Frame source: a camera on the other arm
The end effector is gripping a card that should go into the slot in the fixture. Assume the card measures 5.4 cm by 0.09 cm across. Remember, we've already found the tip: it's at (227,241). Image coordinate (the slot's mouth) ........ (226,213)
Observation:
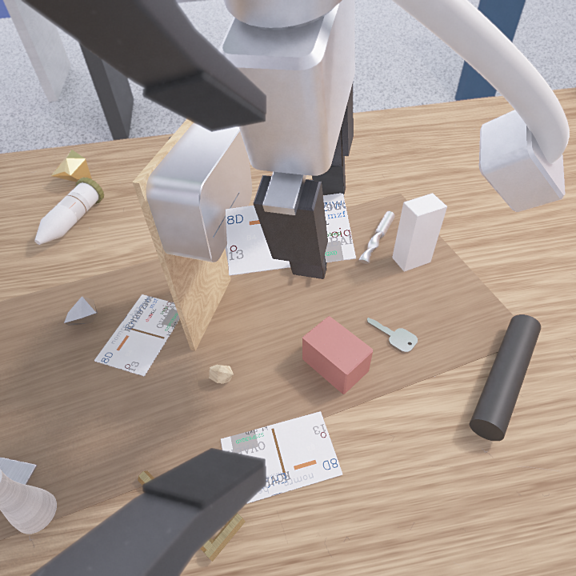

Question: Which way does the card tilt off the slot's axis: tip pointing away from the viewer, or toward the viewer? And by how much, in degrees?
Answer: 12° toward

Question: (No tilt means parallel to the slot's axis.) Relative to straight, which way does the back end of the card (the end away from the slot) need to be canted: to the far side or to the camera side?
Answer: Camera side

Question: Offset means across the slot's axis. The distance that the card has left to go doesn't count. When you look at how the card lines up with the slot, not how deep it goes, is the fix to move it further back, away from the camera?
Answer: Yes

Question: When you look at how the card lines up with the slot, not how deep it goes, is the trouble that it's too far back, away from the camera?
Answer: No

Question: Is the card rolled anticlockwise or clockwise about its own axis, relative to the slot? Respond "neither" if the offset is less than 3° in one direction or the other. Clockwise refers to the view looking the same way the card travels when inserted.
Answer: anticlockwise

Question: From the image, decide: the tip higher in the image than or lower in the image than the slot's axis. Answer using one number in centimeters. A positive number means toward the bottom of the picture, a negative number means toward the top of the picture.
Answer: 1.96

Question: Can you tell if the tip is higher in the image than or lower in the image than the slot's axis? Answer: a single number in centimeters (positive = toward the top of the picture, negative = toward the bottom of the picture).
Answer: -1.96

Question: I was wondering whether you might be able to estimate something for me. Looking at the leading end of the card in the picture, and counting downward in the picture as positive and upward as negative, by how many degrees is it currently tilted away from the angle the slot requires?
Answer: +17°

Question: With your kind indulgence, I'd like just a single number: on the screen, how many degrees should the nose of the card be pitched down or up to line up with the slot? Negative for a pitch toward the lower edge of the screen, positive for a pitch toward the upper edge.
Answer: +17°

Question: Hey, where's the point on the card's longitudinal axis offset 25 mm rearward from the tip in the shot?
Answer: (262,236)

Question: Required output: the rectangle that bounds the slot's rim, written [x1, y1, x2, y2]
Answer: [213, 191, 239, 237]

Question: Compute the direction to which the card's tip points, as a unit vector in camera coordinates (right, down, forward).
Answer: [-0.99, 0.13, 0.03]

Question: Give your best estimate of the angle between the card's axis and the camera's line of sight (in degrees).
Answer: 81

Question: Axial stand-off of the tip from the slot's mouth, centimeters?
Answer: 1.09 cm

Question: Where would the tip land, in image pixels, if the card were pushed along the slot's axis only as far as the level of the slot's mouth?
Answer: (212,238)

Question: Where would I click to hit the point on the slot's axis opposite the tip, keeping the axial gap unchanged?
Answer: (240,215)

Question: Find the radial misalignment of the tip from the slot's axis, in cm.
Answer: 2.83
